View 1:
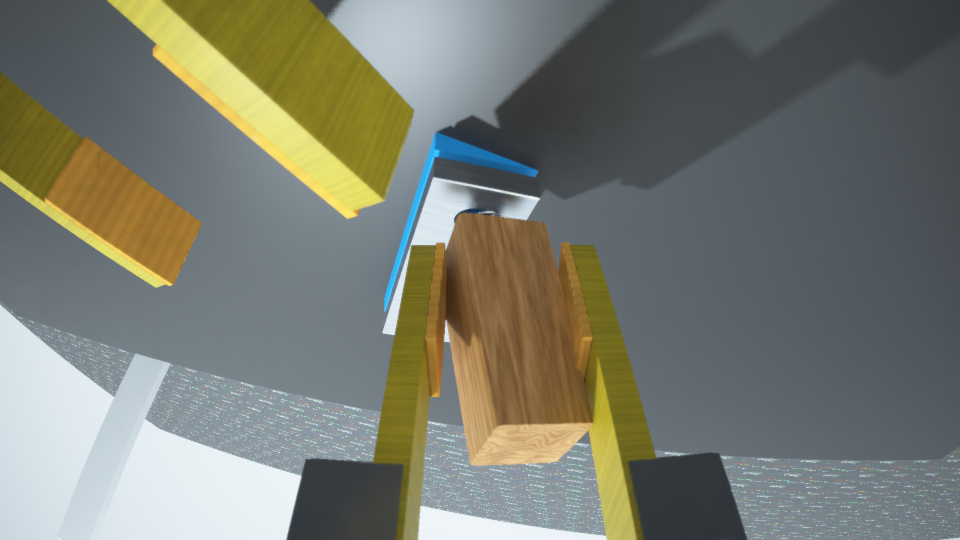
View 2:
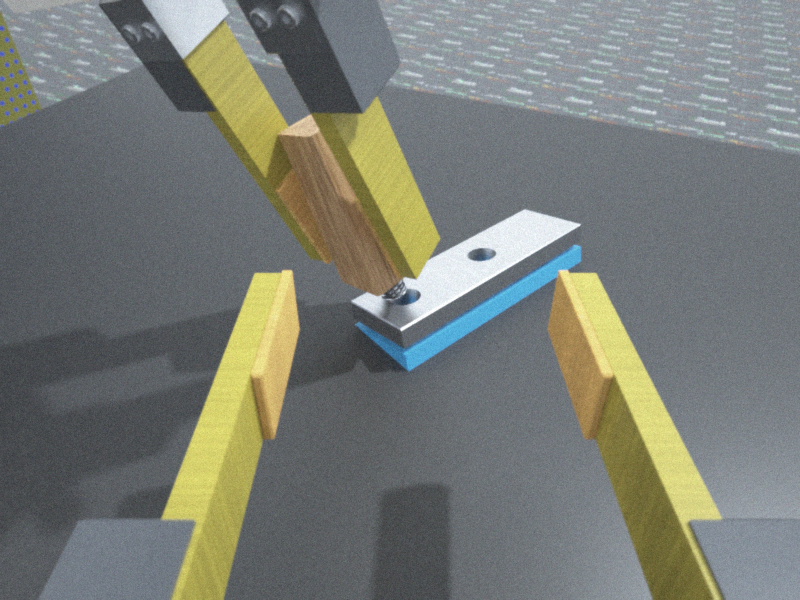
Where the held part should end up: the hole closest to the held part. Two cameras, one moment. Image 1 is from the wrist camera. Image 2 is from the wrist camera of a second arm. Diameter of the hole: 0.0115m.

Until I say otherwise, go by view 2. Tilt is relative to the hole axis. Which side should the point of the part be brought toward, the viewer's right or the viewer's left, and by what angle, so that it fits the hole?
The viewer's left, 11°
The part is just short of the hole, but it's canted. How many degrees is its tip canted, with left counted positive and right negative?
-11°
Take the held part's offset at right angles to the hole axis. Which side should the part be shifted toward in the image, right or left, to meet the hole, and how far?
Right, 4 mm
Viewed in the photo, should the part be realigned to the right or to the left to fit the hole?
Right
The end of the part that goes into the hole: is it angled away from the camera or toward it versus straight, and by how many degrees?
Away from the camera, 2°
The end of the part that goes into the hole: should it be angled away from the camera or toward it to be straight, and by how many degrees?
Toward the camera, 2°
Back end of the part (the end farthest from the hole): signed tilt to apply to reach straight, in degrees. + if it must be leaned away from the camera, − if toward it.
2°
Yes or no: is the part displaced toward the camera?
No
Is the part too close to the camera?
No.
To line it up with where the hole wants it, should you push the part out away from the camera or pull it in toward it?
Pull in
